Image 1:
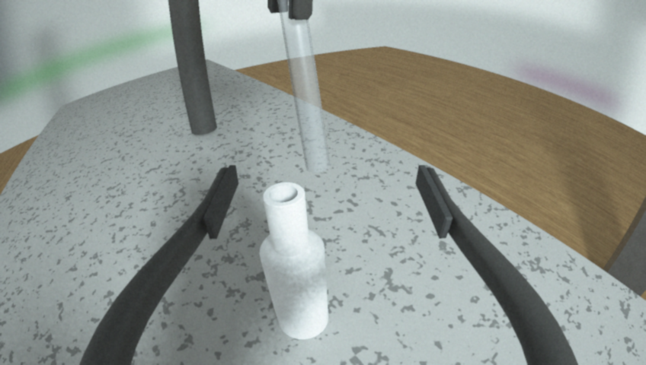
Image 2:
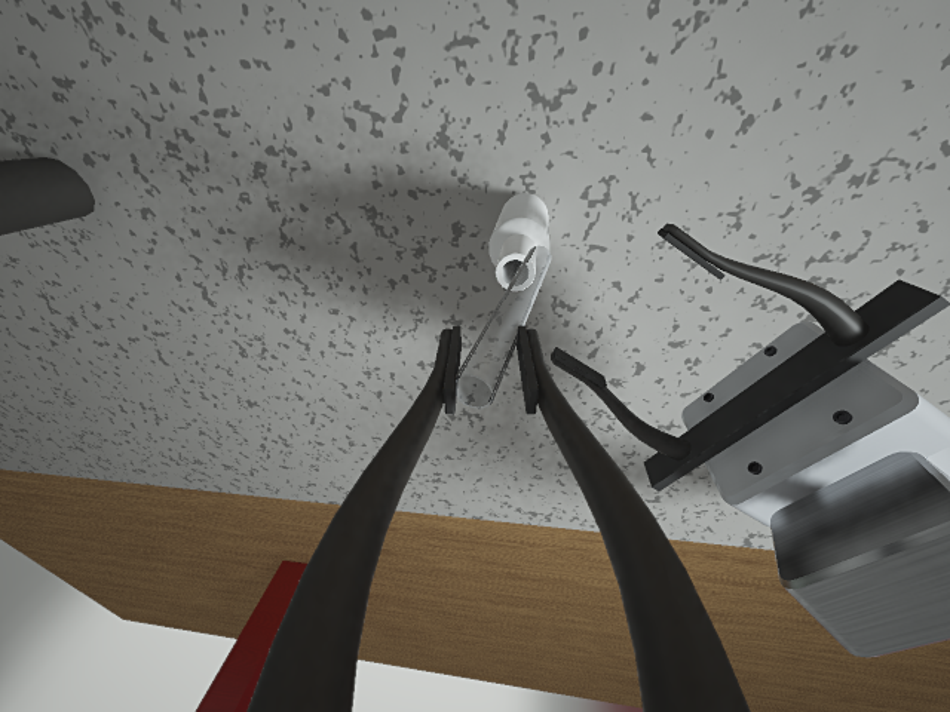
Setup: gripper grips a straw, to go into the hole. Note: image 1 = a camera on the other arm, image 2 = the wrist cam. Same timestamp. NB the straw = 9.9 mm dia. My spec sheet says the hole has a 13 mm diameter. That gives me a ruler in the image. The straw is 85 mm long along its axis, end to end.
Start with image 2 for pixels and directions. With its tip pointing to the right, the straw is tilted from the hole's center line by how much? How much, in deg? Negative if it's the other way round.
+9.4
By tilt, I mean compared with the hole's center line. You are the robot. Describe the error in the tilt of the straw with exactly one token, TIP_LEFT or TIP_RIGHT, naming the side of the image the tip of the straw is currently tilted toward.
TIP_RIGHT
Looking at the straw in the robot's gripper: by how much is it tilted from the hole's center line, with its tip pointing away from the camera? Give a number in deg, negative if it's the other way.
-1.5
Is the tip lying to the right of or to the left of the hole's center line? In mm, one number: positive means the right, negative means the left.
+9.7
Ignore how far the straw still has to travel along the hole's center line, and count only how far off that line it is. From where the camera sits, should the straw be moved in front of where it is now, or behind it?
behind
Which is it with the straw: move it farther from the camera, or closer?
Move it farther from the camera, 13.1 mm.
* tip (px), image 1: x=318, y=167
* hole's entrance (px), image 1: x=283, y=193
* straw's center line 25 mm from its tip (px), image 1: x=308, y=107
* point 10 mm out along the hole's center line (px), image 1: x=280, y=174
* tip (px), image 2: x=539, y=257
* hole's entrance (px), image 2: x=515, y=273
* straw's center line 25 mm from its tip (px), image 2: x=527, y=282
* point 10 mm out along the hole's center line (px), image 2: x=513, y=281
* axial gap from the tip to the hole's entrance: 14.2 mm
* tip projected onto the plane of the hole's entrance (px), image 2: x=539, y=246
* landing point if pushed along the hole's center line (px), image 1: x=319, y=195
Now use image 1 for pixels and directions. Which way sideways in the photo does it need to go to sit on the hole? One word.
left
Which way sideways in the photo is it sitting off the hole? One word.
right
